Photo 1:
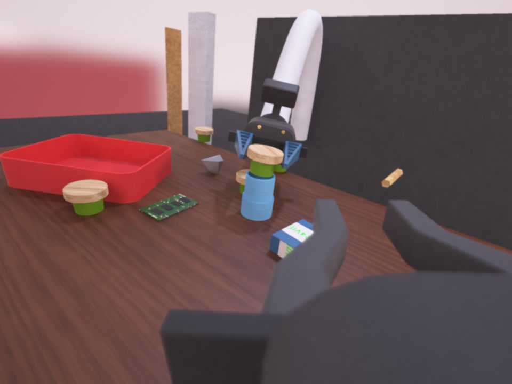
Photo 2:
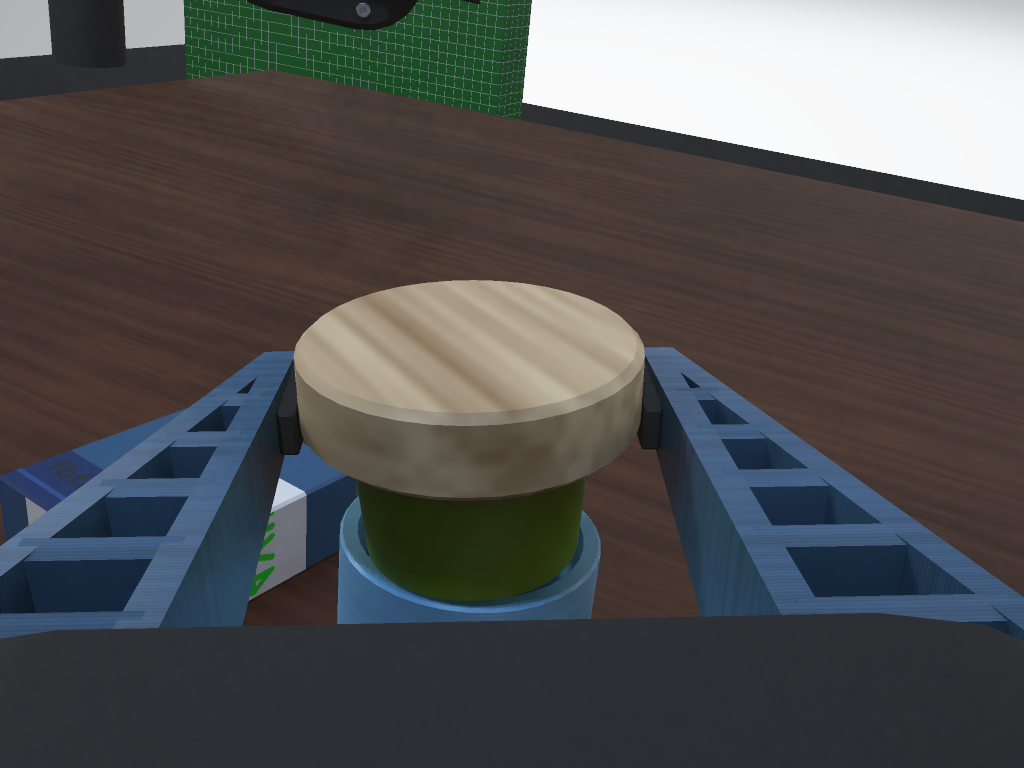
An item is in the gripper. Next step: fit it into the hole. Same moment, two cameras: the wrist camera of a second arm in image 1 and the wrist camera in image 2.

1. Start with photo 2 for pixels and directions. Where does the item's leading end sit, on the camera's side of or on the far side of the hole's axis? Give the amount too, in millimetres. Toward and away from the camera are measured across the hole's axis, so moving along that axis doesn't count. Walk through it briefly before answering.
Photo 2: leading end at (472, 535), hole at (471, 529)
Photo 1: leading end at (261, 172), hole at (260, 174)
Let g be the gap along the axis, d the offset away from photo 2's camera, and s the offset to the right in photo 2
s ≈ 0.2 mm
In photo 2 it looks -0.8 mm out along the axis: 0.84 g + 0.54 d = -0.8
In photo 1 it looks 2.6 mm out along the axis: 0.93 g - 0.35 d + 0.04 s = 2.6
Solving: g = 1.4 mm, d = -3.7 mm
Answer: camera's side, 3.7 mm

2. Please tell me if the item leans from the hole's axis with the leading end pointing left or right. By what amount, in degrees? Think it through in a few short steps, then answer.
Leading end at (472, 535)
20 mm back along its center line: (471, 400)
If it were straight, that would be at (484, 400)
The difference has a component of 13.8 px left
At about 8.04 px/mm, that's 13.8 / 8.04 = 1.7 mm
Its top leans asin(1.7 / 20) = 5° that way, so its leading end points right
Answer: right, 5 degrees

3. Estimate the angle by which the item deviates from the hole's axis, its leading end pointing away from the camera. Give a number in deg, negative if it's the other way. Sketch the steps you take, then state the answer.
If it were straight, the item would be seen about 57° from end-on
It's seen about 56° from end-on
Its top leans 57 - 56 = 1° towards the camera, so its leading end points away from the camera
Answer: 1
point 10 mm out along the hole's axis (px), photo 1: (261, 166)
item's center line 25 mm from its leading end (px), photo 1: (265, 152)
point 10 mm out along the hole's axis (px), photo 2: (477, 465)
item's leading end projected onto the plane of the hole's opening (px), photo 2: (471, 544)
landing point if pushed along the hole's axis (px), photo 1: (261, 173)

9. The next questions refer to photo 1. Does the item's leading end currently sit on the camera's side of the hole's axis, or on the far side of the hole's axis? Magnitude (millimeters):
far side, 3.6 mm

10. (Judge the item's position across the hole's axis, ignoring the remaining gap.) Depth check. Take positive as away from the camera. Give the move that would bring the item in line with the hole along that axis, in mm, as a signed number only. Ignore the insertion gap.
-3.6
